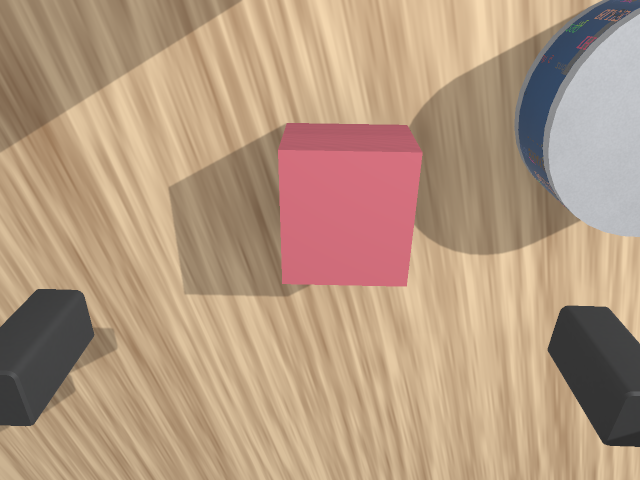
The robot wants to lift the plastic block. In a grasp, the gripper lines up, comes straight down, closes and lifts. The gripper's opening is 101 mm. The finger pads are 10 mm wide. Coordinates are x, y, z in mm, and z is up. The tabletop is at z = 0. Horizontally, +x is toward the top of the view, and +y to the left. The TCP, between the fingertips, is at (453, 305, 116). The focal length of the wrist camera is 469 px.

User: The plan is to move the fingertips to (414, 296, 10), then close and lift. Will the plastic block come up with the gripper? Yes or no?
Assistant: Yes

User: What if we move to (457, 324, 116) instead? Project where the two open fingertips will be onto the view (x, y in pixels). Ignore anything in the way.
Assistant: (1, 295) and (471, 310)

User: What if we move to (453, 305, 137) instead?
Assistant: (38, 384) and (600, 402)
